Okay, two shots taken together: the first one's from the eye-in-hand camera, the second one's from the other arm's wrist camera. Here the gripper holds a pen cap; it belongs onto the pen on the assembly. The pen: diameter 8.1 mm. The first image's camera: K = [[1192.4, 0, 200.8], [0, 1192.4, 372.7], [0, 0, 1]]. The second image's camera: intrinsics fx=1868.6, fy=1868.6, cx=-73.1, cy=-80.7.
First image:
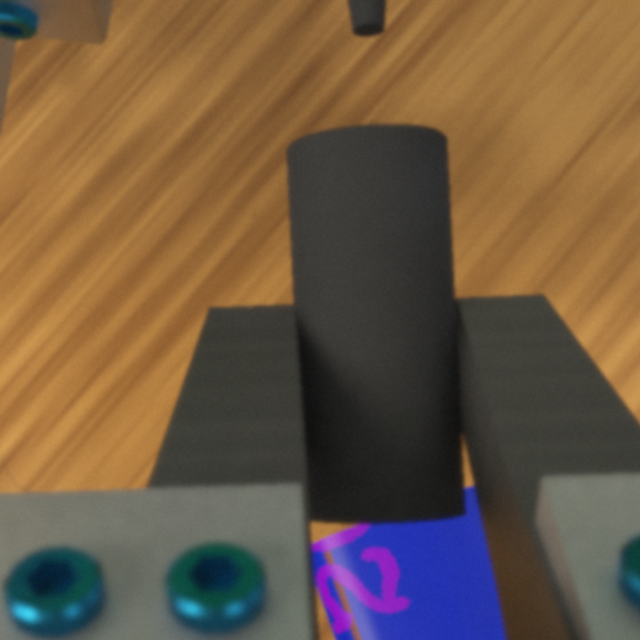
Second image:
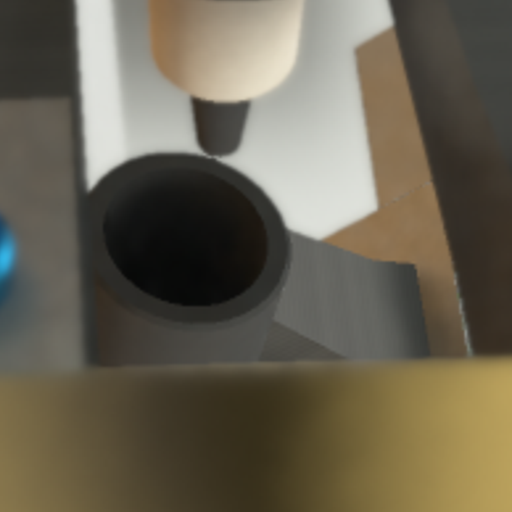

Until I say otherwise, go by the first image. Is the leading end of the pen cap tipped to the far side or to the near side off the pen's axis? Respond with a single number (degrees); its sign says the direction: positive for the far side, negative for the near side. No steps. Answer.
-8
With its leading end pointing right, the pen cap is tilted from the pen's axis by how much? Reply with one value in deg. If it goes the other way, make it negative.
0
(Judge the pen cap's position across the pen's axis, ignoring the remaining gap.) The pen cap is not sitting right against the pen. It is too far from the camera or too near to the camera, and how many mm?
Too far from the camera, by 1.6 mm.
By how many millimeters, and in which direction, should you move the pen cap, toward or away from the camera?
1.6 mm toward the camera
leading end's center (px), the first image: (365, 141)
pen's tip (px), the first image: (368, 30)
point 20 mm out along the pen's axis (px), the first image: (382, 290)
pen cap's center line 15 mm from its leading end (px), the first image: (375, 340)
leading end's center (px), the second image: (185, 234)
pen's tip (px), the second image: (218, 139)
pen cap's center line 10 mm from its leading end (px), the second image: (160, 328)
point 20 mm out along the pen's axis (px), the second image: (209, 340)
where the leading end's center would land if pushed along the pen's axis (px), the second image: (188, 147)
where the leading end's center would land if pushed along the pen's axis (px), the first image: (360, 40)
